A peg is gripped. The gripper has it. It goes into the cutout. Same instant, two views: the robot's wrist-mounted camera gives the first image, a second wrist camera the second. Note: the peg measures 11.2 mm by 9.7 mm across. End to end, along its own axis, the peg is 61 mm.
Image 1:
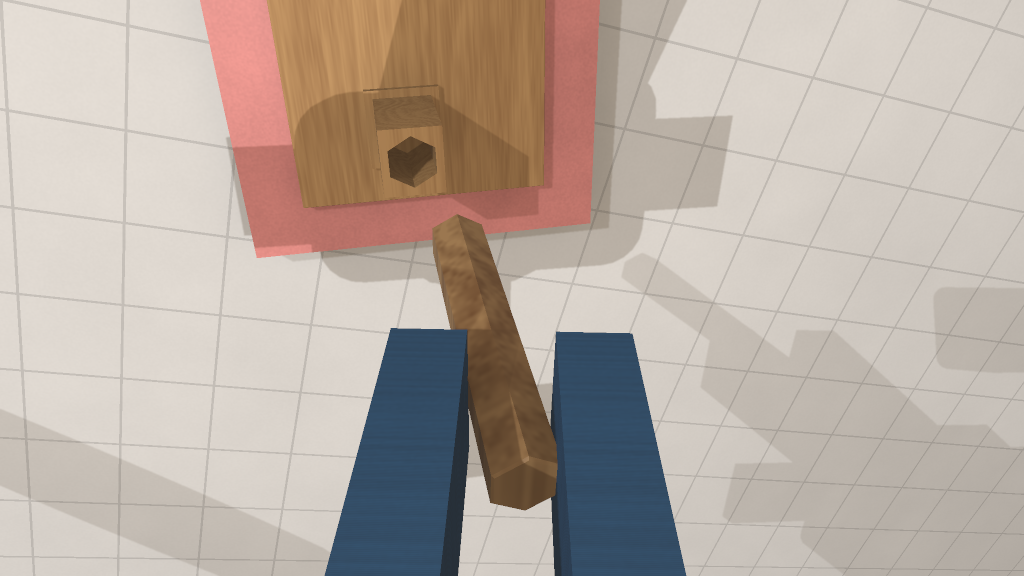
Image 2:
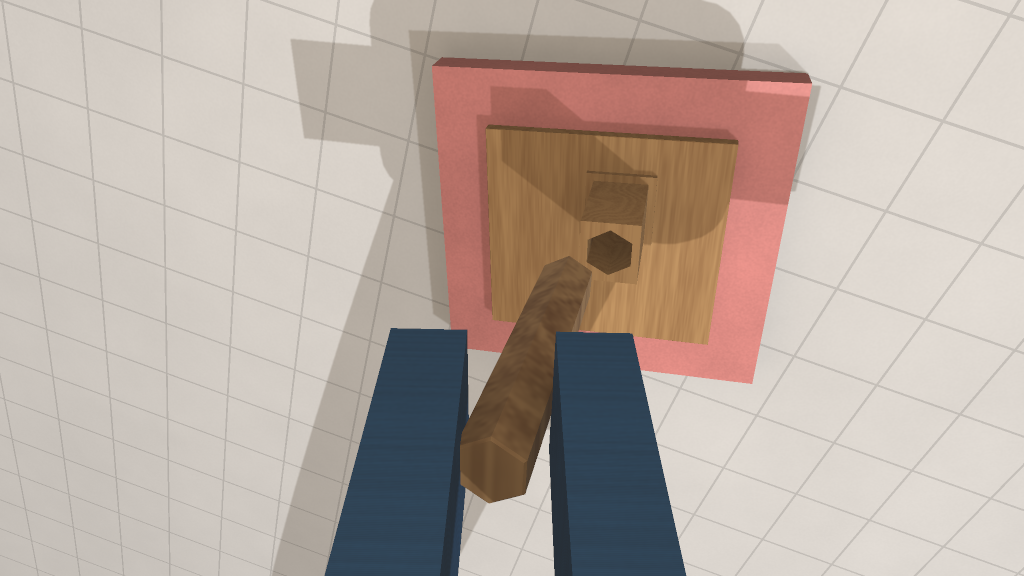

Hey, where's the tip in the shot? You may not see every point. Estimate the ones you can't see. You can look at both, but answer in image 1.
(456, 237)
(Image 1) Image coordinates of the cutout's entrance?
(412, 162)
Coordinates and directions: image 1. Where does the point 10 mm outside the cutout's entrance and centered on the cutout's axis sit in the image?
(416, 179)
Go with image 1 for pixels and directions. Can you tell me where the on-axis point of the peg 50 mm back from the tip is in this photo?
(509, 424)
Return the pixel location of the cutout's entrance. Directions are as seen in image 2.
(609, 253)
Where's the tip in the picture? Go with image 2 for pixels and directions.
(567, 280)
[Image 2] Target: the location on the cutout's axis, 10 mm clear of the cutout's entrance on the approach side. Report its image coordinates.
(604, 274)
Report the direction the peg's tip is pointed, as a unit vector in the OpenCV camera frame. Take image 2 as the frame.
[0.23, -0.42, 0.88]
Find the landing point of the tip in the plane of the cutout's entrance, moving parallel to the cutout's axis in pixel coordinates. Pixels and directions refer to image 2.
(584, 225)
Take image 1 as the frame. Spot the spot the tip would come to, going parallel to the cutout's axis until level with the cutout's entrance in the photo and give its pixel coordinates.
(441, 188)
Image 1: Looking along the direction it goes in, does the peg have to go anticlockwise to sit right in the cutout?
Yes
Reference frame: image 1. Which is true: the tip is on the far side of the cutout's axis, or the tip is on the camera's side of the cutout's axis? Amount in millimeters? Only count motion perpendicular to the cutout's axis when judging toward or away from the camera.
far side, 7.6 mm
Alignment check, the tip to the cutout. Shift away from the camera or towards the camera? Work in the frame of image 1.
towards
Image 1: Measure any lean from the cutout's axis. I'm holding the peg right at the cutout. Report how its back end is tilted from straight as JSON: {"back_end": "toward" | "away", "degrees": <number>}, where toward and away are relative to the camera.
{"back_end": "away", "degrees": 6}
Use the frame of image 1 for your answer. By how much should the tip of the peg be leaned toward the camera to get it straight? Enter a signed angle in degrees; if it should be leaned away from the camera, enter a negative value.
-6°
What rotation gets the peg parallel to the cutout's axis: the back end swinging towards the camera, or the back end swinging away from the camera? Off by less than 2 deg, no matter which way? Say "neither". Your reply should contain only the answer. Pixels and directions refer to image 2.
away
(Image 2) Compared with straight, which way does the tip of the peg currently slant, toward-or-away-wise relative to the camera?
Away from the camera
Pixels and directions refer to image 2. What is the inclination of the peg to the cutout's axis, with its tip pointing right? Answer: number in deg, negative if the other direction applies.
2
